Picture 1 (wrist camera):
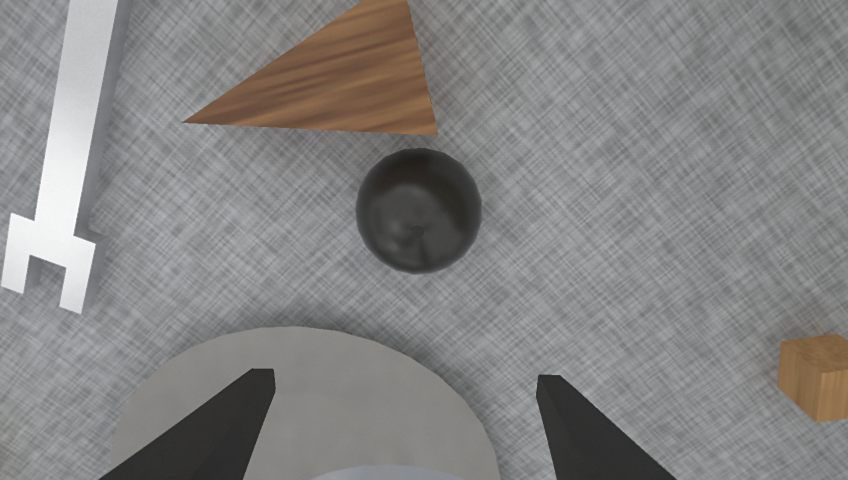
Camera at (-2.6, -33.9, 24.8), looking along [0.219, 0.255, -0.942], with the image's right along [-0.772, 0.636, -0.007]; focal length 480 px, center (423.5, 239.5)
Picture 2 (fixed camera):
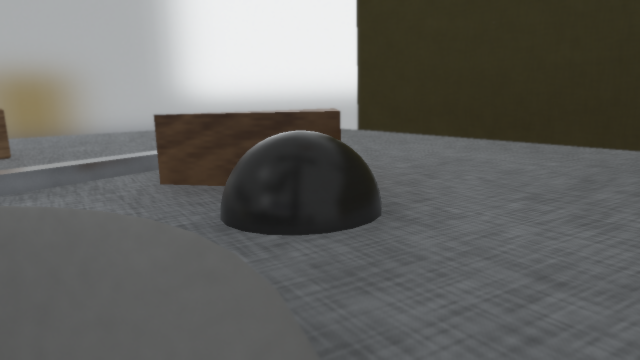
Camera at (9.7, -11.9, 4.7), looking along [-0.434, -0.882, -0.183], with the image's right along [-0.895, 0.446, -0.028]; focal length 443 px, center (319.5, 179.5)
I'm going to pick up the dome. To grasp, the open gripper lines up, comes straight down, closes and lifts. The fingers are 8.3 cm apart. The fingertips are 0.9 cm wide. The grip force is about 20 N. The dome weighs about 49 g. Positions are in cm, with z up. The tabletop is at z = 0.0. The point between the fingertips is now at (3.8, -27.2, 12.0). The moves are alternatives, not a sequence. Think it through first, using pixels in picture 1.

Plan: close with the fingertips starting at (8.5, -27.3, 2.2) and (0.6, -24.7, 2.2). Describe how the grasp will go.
Open fingertips: (344, 313) and (493, 262)
Their height above the table: 2.2 cm
Way in: clear.
Between the pads: nothing. They close 0.3 cm to the side of it.
Answer: The fingers miss it, and close on air.

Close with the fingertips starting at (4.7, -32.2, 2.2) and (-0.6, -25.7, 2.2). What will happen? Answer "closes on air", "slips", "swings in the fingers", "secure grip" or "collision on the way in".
Open fingertips: (334, 200) and (500, 232)
Their height above the table: 2.2 cm
Way in: clear.
The fingers overlap it by 1.2 cm from their tips.
They meet a corner or a slope.
That's too steep for friction to hold.
Answer: slips
